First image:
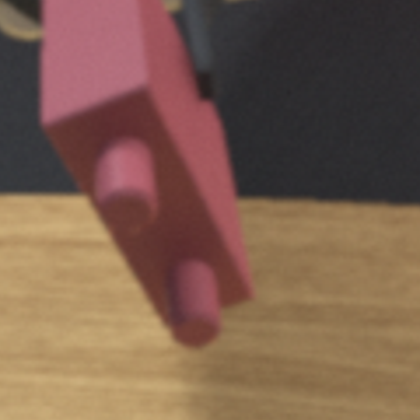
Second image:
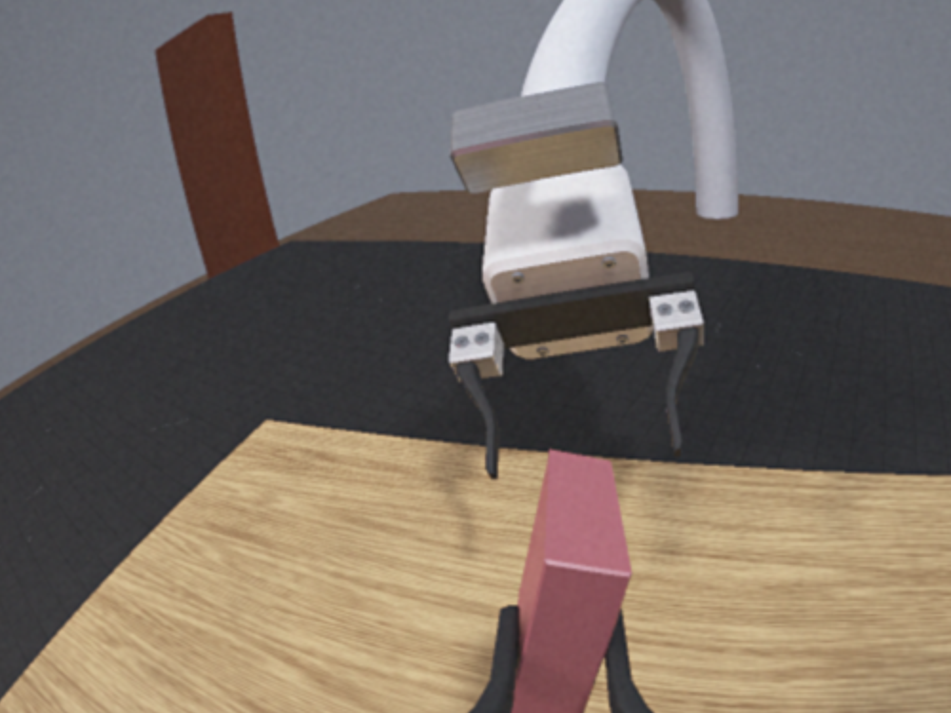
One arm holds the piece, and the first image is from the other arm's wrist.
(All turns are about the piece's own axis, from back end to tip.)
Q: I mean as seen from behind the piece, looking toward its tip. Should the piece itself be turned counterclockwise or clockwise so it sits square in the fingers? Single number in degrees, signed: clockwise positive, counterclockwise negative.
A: -12
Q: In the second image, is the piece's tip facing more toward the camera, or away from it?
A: away
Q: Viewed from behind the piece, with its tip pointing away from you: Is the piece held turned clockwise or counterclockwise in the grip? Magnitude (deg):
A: 12° clockwise
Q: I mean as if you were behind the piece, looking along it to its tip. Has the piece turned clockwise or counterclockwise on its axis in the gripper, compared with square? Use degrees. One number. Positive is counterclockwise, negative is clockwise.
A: -12
